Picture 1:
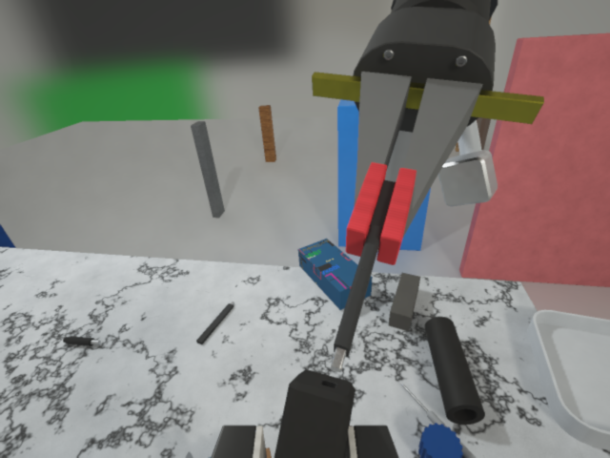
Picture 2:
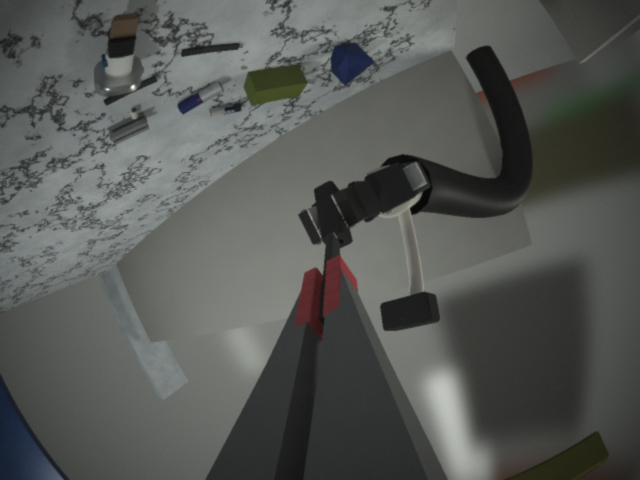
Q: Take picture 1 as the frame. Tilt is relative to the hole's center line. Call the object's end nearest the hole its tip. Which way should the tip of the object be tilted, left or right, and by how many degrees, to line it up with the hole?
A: Right, 6 degrees
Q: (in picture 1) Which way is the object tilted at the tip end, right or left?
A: Left
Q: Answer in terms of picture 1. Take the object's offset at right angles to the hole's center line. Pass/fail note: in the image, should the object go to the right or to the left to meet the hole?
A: To the left
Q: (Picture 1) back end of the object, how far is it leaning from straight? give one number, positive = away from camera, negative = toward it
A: +25°
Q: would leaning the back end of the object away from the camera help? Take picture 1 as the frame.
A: no
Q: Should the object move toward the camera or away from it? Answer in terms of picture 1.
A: toward
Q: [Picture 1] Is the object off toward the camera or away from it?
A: away
